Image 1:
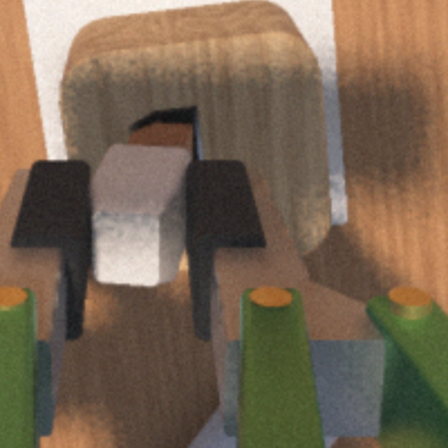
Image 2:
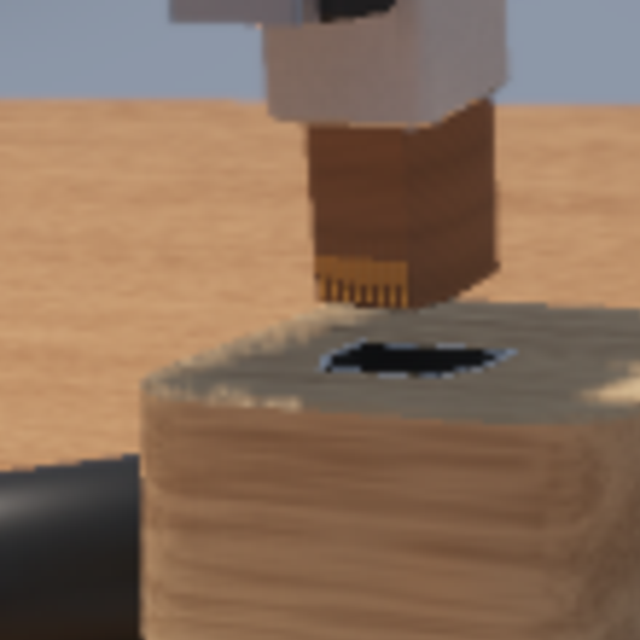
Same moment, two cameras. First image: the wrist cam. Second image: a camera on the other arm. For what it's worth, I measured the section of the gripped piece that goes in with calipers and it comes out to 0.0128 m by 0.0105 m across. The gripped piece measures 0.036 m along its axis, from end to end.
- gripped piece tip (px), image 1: (162, 157)
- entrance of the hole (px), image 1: (166, 148)
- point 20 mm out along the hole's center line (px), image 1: (170, 191)
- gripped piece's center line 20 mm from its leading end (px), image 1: (144, 203)
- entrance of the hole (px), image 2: (408, 360)
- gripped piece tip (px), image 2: (398, 287)
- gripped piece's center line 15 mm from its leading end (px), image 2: (387, 99)
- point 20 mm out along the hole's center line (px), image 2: (413, 104)
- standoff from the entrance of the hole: 5.9 mm
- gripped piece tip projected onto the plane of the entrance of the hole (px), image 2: (396, 361)
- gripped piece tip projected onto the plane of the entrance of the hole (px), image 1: (161, 146)
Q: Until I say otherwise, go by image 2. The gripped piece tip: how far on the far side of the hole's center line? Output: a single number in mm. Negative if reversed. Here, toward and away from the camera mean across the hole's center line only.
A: -0.5
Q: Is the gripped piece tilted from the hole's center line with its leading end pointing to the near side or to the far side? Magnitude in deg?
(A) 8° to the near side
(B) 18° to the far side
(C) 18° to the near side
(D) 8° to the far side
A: D
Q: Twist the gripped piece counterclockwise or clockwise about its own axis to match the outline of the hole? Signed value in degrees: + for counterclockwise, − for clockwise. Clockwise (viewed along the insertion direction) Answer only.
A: 7
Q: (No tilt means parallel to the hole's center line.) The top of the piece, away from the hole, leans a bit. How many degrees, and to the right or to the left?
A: 4° to the left
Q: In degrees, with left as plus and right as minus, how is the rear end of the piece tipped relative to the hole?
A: +4°
